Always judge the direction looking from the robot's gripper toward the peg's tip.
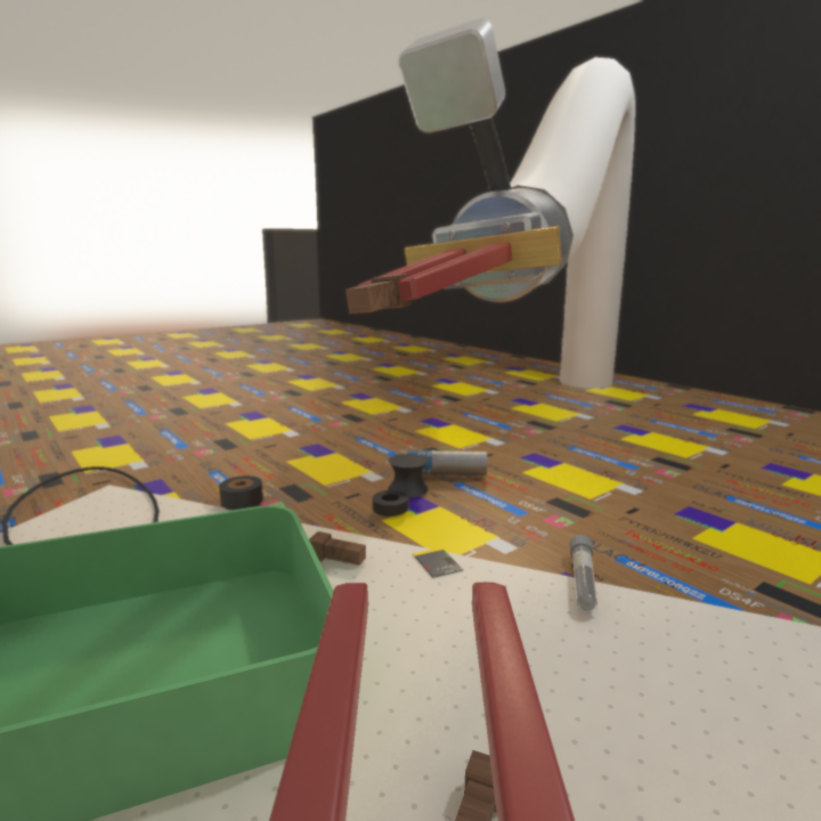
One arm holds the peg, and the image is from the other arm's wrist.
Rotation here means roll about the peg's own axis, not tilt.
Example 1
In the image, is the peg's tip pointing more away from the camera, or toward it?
toward
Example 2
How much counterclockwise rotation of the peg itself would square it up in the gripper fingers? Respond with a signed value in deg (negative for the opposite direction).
0
